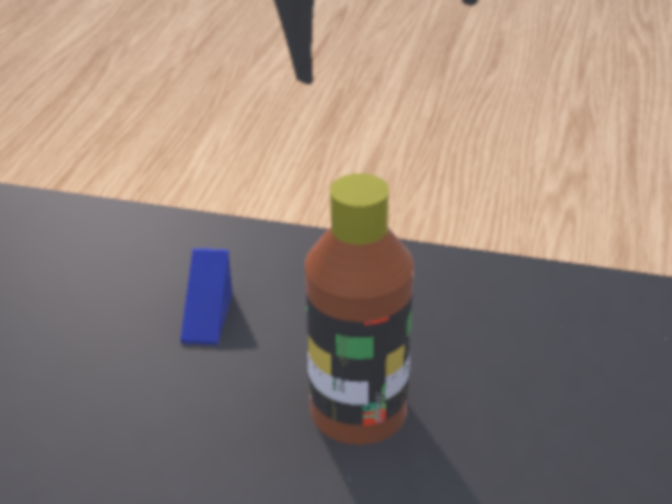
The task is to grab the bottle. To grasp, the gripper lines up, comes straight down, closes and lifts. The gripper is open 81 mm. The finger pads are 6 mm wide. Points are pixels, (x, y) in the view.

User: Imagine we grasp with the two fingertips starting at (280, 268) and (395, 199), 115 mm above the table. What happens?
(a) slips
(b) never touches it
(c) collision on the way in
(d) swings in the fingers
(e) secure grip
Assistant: a
